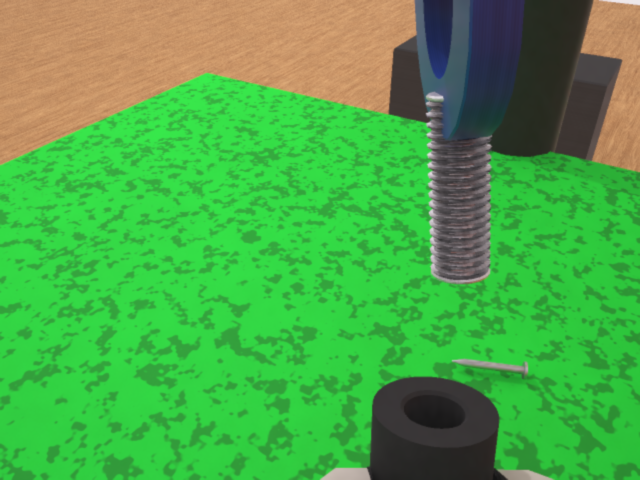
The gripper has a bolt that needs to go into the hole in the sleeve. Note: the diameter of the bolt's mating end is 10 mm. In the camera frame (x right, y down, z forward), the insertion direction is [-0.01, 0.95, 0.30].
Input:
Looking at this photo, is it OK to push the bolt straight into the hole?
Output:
No. Swing the bolt's back end 5 degrees right and 4 degrees to the far side, pivoting on its tip. Shift the bolt 2.5 mm left. Then guide it straight in.
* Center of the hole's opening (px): (434, 408)
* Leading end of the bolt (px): (460, 273)
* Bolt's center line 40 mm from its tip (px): (457, 20)
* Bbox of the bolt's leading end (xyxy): [431, 262, 489, 285]
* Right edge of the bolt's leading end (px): (490, 273)
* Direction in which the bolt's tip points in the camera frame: [0.10, 0.93, 0.35]
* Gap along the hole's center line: 26.3 mm
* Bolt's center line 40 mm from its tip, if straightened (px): (482, 19)
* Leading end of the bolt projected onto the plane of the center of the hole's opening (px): (448, 409)
